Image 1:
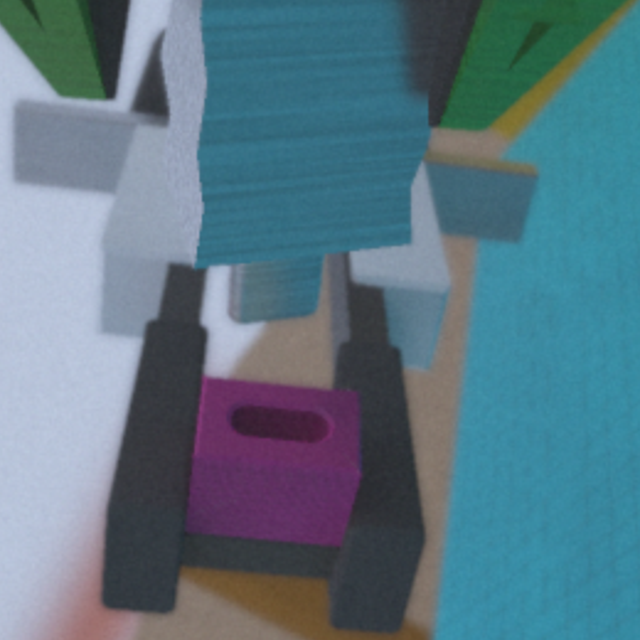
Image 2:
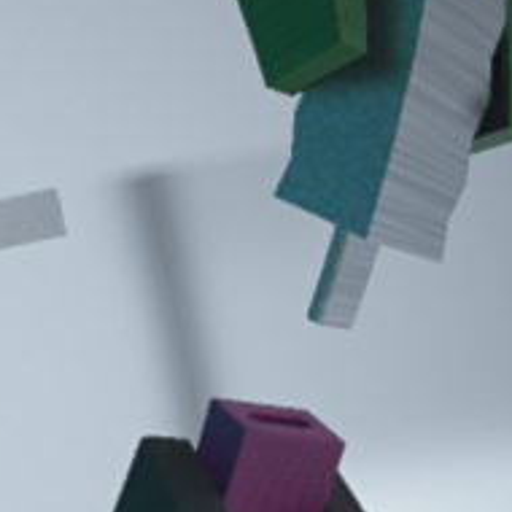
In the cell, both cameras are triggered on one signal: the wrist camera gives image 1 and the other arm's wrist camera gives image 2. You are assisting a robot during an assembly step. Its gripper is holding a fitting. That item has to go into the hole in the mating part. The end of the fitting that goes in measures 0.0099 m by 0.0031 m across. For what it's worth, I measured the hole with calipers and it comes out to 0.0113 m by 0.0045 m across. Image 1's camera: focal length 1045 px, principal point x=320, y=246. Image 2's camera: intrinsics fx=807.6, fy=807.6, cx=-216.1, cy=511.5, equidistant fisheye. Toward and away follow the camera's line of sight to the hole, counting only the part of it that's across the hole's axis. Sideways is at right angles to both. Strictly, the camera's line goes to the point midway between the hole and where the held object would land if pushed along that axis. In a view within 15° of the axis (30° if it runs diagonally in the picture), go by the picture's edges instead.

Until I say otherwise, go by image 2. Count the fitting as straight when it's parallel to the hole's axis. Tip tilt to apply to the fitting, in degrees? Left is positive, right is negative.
-5°

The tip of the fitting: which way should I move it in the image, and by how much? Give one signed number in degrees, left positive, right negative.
-5°

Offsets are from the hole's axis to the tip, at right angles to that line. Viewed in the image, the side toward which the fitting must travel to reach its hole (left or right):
Left

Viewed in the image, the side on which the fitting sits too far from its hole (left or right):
Right
